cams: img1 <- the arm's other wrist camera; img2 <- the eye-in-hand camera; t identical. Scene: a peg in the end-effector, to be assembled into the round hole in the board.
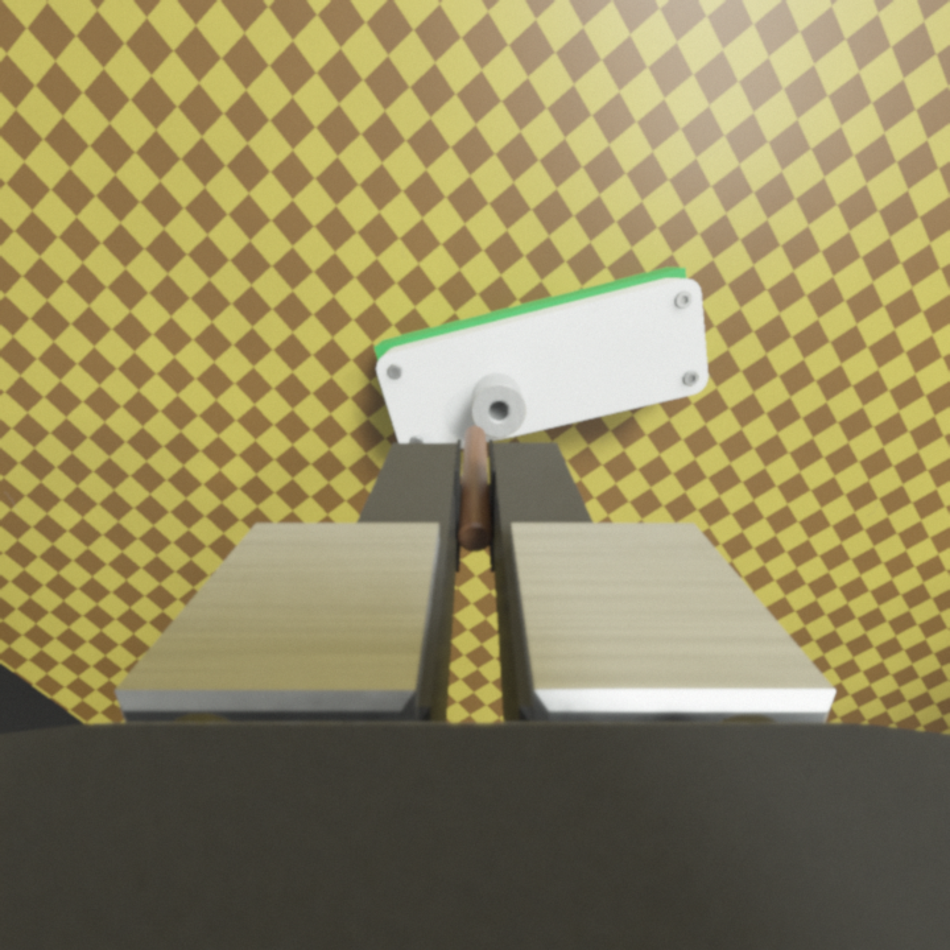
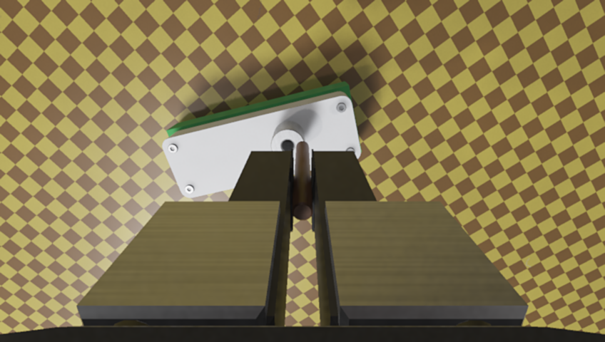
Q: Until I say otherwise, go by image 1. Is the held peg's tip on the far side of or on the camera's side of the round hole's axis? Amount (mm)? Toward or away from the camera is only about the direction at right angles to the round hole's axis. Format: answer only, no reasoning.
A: Far side, 3 mm

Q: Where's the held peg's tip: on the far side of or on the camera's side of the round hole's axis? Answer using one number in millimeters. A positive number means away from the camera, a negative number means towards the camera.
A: 3

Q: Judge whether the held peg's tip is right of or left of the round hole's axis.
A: Left

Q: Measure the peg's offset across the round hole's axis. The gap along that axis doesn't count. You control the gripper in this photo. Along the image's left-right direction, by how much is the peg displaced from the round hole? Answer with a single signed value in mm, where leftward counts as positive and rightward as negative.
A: +7 mm

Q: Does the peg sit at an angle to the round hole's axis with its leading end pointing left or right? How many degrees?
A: 0°

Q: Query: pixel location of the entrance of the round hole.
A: (498, 411)

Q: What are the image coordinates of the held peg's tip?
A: (475, 435)

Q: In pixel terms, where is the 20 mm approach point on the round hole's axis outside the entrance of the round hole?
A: (502, 432)

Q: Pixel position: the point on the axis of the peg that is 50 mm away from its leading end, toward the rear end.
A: (475, 519)

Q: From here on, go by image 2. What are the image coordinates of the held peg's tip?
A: (302, 146)

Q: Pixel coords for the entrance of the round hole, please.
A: (287, 145)

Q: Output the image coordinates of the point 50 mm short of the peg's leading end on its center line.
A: (302, 200)

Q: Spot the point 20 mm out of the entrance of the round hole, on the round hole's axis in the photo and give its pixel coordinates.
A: (285, 160)

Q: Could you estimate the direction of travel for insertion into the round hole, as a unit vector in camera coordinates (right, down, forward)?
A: [0.00, -0.37, 0.93]

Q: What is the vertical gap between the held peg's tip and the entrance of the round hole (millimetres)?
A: 12 mm

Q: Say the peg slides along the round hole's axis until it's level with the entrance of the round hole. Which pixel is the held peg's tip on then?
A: (302, 139)

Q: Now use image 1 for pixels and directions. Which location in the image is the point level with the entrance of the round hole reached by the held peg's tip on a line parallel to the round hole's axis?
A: (475, 422)

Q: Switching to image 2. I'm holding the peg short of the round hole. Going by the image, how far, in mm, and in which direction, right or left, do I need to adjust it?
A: 7 mm, left
